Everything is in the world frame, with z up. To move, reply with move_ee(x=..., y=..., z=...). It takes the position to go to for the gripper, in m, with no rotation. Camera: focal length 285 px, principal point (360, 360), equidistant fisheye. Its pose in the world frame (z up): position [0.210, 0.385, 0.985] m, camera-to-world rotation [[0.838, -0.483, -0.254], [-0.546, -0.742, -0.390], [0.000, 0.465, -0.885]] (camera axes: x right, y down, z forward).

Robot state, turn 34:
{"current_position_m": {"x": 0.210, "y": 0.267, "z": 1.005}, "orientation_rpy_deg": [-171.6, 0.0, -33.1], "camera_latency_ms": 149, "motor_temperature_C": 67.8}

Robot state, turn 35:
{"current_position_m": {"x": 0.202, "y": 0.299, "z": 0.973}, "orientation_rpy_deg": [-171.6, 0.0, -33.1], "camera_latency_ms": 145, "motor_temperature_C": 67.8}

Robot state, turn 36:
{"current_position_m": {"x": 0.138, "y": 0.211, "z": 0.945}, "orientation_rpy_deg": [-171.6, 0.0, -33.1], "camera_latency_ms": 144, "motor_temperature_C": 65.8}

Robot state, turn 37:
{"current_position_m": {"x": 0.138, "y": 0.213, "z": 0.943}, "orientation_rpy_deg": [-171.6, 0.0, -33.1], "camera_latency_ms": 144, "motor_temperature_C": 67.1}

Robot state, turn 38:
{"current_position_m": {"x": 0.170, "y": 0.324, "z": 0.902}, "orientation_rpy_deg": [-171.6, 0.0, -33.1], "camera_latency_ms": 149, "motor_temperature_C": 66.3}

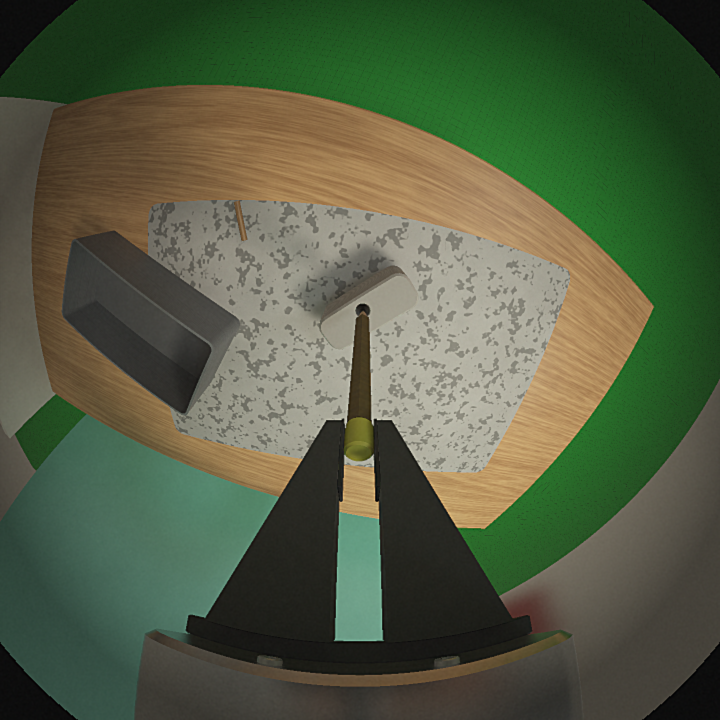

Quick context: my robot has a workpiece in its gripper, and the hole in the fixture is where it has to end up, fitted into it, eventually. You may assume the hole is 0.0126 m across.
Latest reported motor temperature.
66.3 C

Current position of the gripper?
{"x": 0.170, "y": 0.324, "z": 0.902}

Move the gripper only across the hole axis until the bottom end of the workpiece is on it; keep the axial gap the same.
move_ee(x=0.168, y=0.321, z=0.902)
